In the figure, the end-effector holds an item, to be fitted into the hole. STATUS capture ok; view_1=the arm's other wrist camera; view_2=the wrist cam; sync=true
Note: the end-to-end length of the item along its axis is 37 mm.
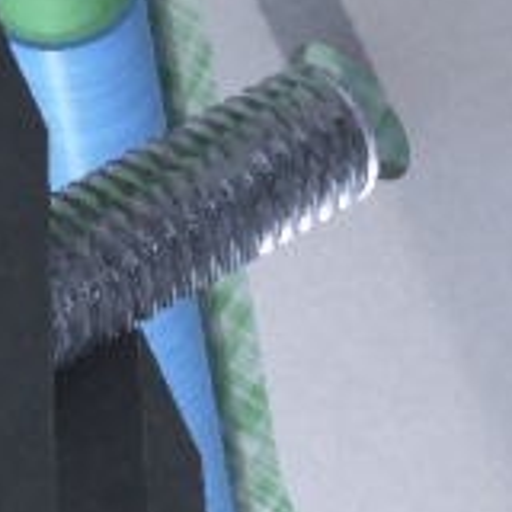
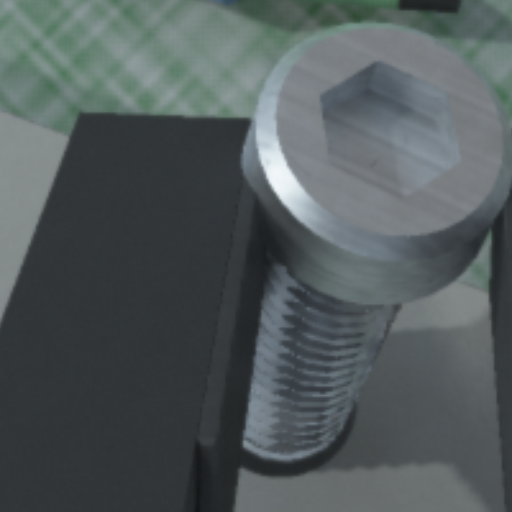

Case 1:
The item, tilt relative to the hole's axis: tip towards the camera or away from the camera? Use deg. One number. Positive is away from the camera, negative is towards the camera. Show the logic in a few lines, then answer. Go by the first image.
If it were straight, the item would be seen about 64° from end-on
It's seen about 58° from end-on
Its rear end leans 64 - 58 = 6° towards the camera, so its tip points away from the camera
Final answer: 6
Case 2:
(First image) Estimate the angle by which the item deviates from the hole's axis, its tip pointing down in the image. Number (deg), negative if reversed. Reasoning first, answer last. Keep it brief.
Tip at x=330, y=129
20 mm back along its center line: x=84, y=265
If it were straight, that would be at x=102, y=315
The difference has a component of 50.2 px up in the image
At about 16.47 px/mm, that's 50.2 / 16.47 = 3.0 mm
Its rear end leans asin(3.0 / 20) = 9° that way, so its tip points down in the image
Final answer: 9
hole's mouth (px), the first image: x=348, y=112
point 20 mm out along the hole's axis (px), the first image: x=121, y=296
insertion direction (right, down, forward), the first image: [0.74, -0.57, 0.36]
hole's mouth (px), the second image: x=281, y=402
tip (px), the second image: x=280, y=394
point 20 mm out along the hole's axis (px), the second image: x=276, y=267
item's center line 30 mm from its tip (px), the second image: x=366, y=186
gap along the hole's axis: 1.9 mm
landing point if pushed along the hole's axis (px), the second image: x=281, y=405
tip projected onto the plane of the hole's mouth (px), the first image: x=351, y=113
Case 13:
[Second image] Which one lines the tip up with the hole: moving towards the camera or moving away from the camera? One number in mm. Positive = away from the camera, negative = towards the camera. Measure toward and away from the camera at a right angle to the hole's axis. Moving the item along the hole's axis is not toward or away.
0.2
